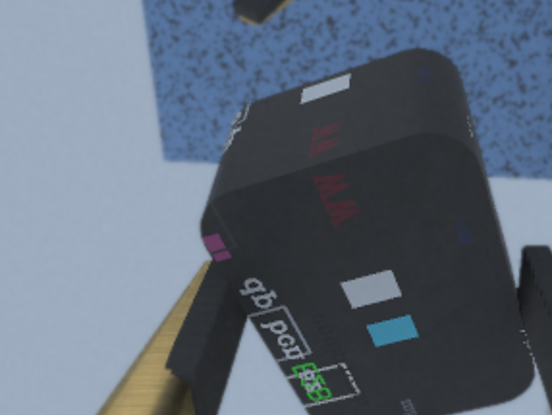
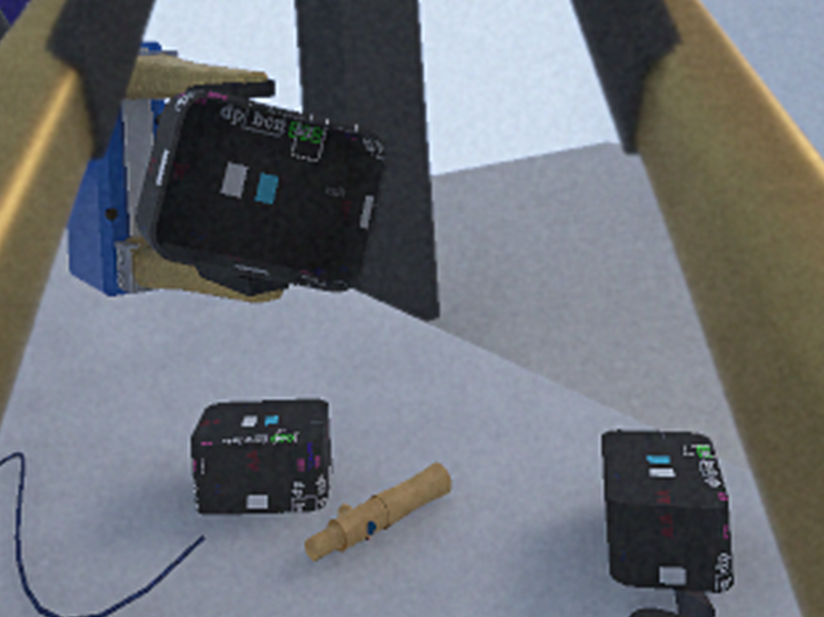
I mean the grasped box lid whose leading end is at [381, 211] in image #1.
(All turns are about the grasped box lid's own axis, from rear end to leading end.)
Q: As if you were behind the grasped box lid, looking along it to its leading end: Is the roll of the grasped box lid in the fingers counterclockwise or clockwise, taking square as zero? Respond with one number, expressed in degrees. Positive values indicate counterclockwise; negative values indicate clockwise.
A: 18

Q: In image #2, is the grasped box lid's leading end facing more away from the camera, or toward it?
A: Toward

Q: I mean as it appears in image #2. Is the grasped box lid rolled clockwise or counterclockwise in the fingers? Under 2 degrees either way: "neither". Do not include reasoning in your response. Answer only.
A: Clockwise
